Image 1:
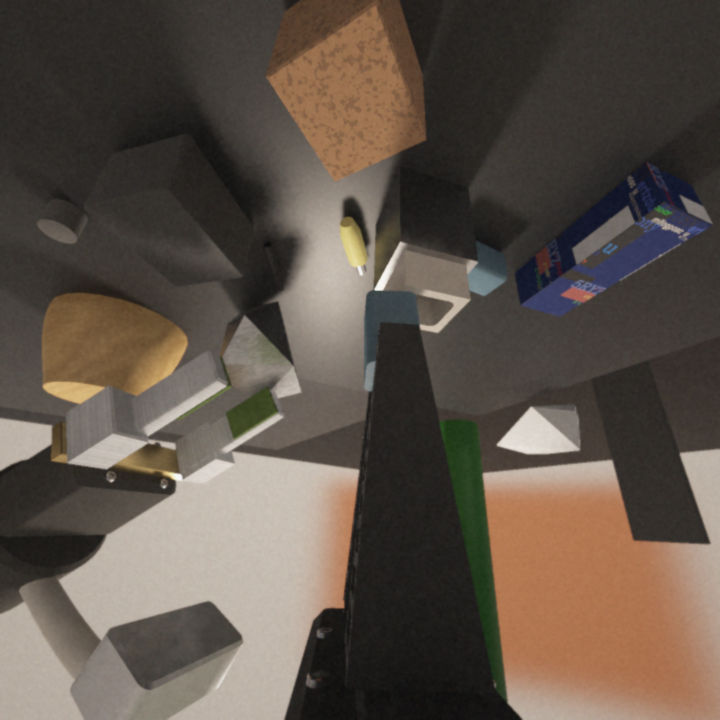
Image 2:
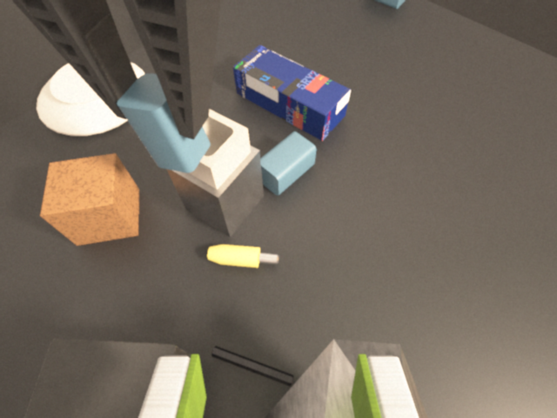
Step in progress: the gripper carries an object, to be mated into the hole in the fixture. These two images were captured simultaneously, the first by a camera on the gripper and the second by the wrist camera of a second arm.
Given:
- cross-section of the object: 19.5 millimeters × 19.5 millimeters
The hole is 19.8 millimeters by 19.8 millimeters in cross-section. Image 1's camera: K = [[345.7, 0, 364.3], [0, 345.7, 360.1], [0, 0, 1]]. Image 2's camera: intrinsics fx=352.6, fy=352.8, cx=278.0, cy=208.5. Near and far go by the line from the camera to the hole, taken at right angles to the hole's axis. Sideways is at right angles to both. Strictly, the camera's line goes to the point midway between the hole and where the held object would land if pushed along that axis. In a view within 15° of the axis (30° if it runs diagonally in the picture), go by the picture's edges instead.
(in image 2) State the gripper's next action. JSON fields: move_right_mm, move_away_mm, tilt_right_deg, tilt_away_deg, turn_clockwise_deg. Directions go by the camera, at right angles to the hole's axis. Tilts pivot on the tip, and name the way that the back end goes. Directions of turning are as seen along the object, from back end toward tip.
{"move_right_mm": 12.1, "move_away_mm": 8.9, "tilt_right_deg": 6, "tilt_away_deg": -8, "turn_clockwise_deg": 13}
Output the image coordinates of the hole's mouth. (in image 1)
(423, 311)
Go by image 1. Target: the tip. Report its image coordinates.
(389, 308)
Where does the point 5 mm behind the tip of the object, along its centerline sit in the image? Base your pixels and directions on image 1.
(389, 317)
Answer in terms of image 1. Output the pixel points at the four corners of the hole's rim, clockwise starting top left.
(410, 292), (457, 303), (434, 327), (392, 319)
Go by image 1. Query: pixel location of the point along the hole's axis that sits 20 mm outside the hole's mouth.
(425, 354)
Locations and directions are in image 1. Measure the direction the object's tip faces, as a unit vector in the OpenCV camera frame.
[0.00, -0.82, 0.58]
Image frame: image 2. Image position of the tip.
(183, 153)
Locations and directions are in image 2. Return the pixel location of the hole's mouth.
(206, 135)
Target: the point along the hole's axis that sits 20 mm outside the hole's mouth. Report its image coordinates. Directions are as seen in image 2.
(197, 102)
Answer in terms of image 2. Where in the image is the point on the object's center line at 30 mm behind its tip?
(153, 97)
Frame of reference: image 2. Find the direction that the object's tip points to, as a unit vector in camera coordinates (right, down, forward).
[0.16, 0.57, 0.81]
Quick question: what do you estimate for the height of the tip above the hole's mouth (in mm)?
2 mm
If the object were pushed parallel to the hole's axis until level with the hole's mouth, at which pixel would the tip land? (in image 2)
(185, 156)
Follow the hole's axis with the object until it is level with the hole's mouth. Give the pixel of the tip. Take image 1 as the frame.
(389, 304)
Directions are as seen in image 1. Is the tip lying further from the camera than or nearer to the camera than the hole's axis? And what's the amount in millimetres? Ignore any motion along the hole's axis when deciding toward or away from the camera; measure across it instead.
nearer, 6 mm
